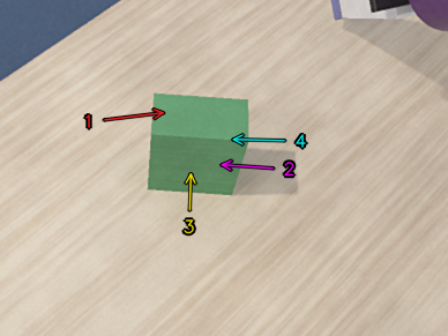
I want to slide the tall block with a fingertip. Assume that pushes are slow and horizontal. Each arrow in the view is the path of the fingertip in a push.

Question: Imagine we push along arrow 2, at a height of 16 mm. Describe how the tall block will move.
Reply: It slides along with almost no turn.
